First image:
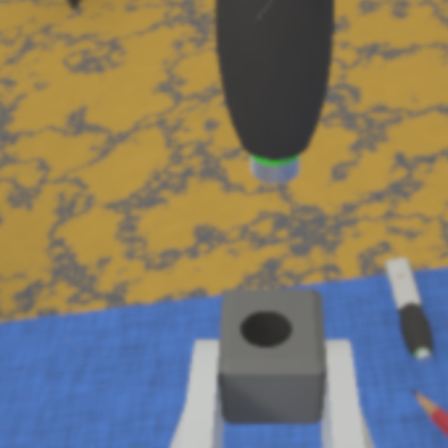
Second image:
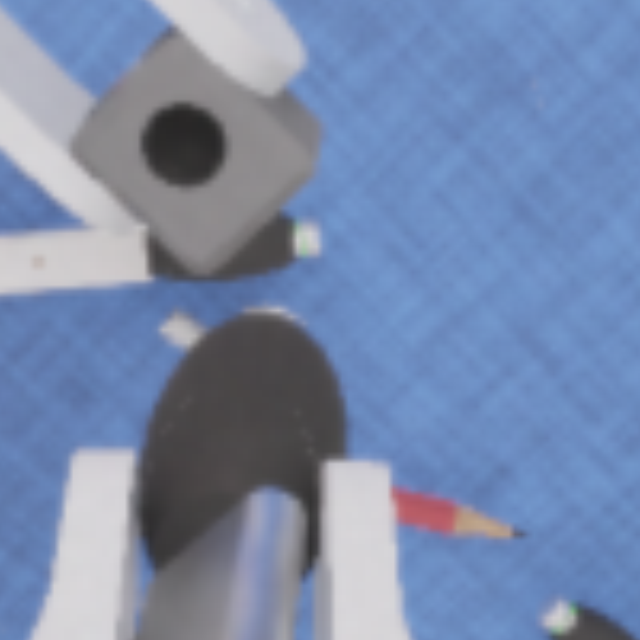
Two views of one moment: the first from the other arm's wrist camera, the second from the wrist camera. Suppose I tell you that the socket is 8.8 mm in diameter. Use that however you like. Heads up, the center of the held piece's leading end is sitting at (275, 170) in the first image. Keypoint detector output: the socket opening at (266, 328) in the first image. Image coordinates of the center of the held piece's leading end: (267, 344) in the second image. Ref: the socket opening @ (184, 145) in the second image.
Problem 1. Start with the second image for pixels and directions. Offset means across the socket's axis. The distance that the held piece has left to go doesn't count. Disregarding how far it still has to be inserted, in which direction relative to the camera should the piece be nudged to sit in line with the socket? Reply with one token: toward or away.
toward
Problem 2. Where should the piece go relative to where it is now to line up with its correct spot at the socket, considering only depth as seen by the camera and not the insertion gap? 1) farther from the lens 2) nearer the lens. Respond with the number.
2
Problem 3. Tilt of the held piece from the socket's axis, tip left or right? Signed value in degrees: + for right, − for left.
-1
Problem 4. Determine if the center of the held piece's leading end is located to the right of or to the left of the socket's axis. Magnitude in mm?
14 mm right
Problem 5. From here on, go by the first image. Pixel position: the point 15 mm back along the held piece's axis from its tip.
(274, 86)
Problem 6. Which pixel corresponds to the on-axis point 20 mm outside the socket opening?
(265, 238)
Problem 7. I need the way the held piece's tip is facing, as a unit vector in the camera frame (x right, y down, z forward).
[0.01, 0.70, 0.72]
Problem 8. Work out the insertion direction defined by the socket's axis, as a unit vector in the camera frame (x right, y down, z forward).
[0.00, 0.69, 0.72]
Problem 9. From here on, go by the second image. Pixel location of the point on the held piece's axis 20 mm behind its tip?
(249, 437)
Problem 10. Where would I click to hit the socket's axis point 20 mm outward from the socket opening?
(156, 209)
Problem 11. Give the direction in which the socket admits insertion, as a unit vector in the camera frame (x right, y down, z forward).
[0.12, -0.45, 0.89]
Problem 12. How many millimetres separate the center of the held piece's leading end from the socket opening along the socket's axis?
21 mm
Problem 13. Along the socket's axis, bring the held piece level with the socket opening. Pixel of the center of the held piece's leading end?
(284, 264)
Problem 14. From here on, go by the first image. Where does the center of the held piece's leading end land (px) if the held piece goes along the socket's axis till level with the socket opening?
(275, 266)
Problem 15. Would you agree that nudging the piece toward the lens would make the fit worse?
No
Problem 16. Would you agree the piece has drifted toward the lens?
No
